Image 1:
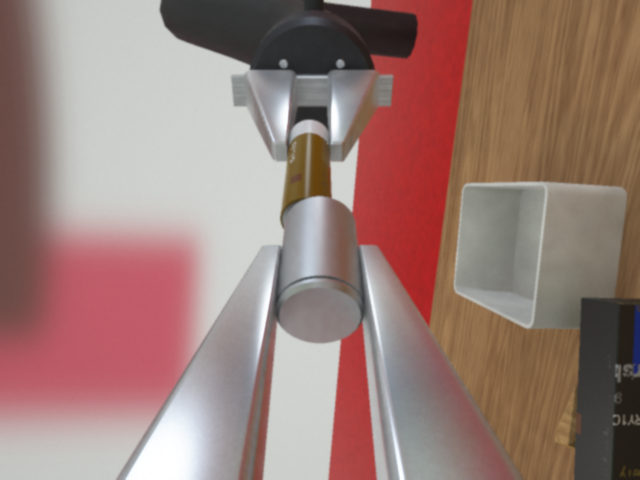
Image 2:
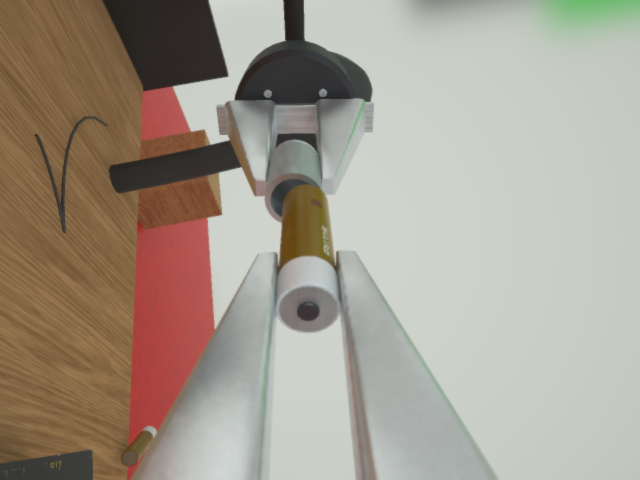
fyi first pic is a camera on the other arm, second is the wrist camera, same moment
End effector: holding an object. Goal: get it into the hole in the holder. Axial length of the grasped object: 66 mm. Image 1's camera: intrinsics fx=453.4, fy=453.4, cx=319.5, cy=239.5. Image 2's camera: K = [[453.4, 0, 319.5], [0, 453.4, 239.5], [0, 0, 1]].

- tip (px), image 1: [306, 220]
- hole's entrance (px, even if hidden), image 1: [319, 226]
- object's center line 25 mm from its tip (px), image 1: [307, 183]
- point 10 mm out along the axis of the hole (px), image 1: [319, 210]
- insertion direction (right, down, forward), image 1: [0.00, 0.61, -0.79]
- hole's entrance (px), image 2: [294, 200]
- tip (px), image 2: [305, 204]
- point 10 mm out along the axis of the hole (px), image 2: [293, 211]
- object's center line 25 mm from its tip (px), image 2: [306, 236]
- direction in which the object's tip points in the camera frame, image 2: [-0.04, -0.52, 0.85]
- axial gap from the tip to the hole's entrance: 3.8 mm
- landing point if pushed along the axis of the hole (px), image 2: [305, 200]
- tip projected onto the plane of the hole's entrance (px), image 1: [306, 227]
